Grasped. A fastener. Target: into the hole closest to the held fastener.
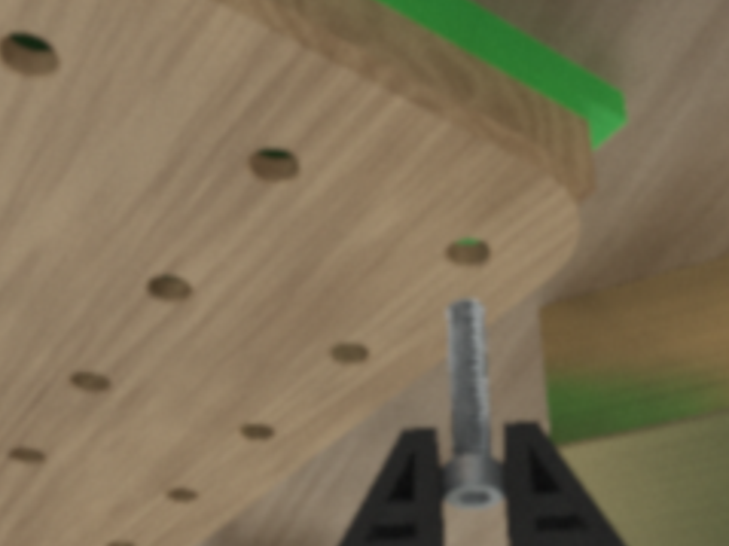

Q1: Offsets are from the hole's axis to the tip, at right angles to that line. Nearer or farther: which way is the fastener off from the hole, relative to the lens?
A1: Nearer

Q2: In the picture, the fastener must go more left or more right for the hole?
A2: More right

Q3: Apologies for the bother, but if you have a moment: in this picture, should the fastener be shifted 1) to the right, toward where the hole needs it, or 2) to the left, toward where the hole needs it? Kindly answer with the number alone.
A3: 1
